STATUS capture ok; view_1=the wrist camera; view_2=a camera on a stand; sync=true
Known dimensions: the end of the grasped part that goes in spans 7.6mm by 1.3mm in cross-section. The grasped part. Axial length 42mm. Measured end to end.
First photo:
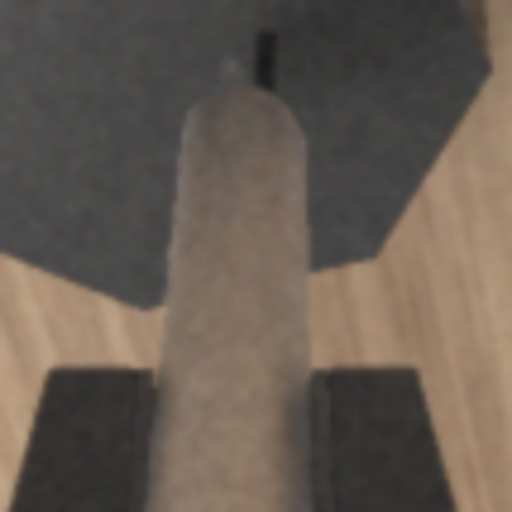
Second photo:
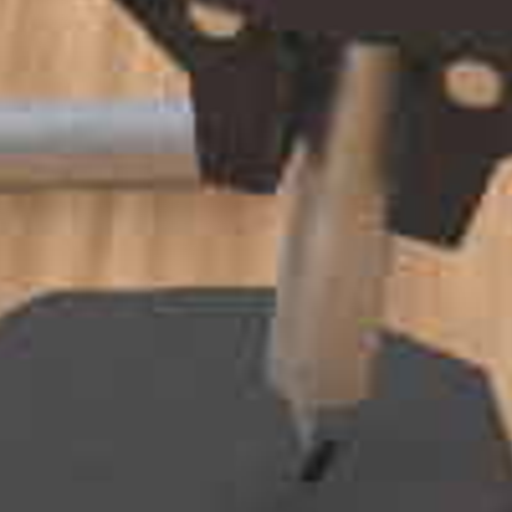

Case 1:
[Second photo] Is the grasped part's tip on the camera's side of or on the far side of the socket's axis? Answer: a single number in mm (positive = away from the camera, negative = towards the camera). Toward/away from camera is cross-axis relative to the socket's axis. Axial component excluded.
0.6
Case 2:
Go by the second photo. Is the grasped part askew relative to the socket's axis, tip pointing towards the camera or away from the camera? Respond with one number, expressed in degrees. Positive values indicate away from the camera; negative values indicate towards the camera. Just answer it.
1.2
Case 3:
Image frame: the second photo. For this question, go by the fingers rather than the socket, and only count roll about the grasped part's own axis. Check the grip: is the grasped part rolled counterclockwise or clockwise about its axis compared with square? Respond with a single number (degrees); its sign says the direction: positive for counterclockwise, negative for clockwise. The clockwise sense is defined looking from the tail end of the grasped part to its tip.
27.2
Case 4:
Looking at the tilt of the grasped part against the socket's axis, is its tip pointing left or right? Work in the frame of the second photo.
Left
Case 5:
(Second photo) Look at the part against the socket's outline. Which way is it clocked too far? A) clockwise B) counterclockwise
B
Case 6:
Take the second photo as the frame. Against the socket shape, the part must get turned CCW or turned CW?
CW
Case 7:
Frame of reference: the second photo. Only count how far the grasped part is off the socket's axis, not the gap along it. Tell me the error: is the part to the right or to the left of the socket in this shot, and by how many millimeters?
To the left, 1.4 millimeters
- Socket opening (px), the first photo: (266, 72)
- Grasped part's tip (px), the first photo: (246, 88)
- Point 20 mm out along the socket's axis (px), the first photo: (242, 256)
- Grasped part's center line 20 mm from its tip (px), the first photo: (239, 282)
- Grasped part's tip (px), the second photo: (306, 433)
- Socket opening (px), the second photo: (318, 461)
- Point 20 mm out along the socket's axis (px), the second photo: (338, 265)
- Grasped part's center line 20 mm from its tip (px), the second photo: (340, 240)
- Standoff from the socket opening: 2.5 mm
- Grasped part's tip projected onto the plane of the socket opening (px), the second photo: (304, 457)
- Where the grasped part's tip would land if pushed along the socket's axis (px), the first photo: (249, 69)
